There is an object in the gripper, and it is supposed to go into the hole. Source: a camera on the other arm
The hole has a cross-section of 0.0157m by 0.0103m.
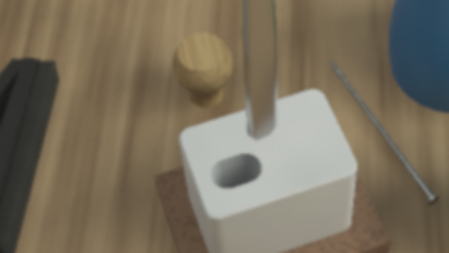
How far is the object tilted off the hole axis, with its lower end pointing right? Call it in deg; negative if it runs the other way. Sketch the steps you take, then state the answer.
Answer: Lower end at (262, 134)
50 mm back along its center line: (259, 31)
If it were straight, that would be at (257, 23)
The difference has a component of 1.1 px right
At about 4.27 px/mm, that's 1.1 / 4.27 = 0.3 mm
Its upper end leans asin(0.3 / 50) = 0° that way
So: 0
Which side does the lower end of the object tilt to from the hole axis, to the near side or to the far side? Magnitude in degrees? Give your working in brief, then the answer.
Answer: If it were straight, the object would be seen about 32° from end-on
It's seen about 29° from end-on
Its upper end leans 32 - 29 = 3° to the near side, so its lower end points to the far side
So: 3° to the far side
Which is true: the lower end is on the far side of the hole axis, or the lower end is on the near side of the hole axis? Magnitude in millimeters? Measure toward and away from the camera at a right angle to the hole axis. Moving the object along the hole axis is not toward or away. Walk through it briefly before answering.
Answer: Lower end at (262, 134), hole at (236, 170)
Gap along the axis ≈ 24.5 mm
Pushed straight in, it lands at (264, 178)
Its miss has a component of 9.2 px to the near side
Scale that way ≈ 2.95 px/mm
Offset = 9.2 / 2.95 = 3.1 mm
So: 3.1 mm to the near side
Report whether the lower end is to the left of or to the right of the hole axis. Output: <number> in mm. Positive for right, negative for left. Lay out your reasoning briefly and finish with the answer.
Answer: Lower end at (262, 134), hole at (236, 170)
Gap along the axis ≈ 24.5 mm
Pushed straight in, it lands at (264, 178)
Its miss has a component of 27.6 px right
Scale that way ≈ 3.36 px/mm
Offset = 27.6 / 3.36 = 8.2 mm
So: 8.2
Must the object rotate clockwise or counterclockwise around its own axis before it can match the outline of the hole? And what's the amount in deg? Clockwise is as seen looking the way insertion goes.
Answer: 8° clockwise
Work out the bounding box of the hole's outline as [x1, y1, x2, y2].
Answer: [210, 153, 261, 189]
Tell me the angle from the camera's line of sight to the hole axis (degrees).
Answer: 30
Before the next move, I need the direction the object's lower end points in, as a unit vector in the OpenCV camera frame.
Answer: [0.03, 0.54, 0.84]
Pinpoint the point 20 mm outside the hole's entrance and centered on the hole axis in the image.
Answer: (233, 135)
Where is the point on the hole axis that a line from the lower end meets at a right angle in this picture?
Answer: (232, 127)
